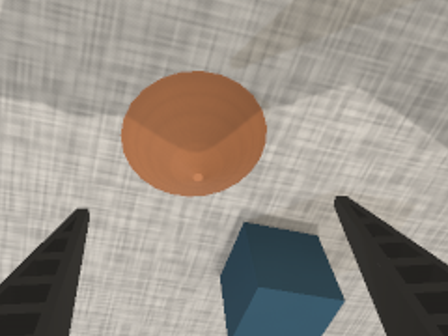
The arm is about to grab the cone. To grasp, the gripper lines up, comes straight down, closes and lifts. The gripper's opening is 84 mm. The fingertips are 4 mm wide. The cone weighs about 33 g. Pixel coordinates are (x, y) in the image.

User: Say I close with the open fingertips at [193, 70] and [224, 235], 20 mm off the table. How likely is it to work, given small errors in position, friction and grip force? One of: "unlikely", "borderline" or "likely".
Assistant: unlikely
